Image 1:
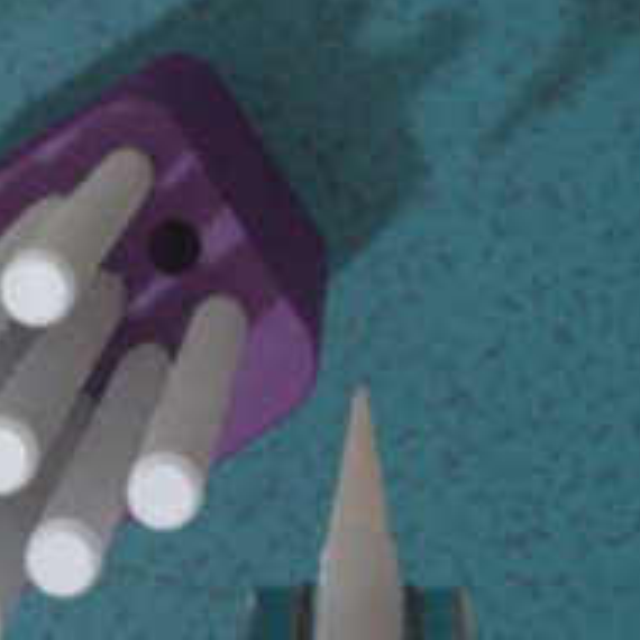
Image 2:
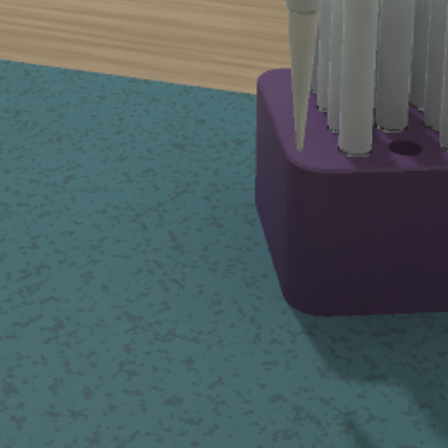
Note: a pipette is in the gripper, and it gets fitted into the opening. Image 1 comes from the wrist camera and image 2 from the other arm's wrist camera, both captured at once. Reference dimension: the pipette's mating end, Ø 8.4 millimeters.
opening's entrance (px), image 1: (174,247)
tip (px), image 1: (361,392)
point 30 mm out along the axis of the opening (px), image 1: (134,325)
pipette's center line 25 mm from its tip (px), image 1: (360,484)
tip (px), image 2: (299,149)
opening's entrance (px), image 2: (405,147)
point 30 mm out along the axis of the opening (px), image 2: (410,50)
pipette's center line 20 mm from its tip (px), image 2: (301,79)
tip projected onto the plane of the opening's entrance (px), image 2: (298,178)
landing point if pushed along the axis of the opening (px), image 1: (361,366)

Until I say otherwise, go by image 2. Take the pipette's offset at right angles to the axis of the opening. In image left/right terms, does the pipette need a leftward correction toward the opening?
No

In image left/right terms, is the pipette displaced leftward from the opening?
Yes

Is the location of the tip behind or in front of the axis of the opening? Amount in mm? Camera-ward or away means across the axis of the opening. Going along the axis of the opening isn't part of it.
24 mm in front

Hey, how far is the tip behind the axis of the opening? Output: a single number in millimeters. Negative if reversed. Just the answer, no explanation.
-24

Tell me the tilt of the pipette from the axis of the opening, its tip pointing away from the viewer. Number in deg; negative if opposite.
0

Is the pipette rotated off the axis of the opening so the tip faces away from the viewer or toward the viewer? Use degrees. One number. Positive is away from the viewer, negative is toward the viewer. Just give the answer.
0
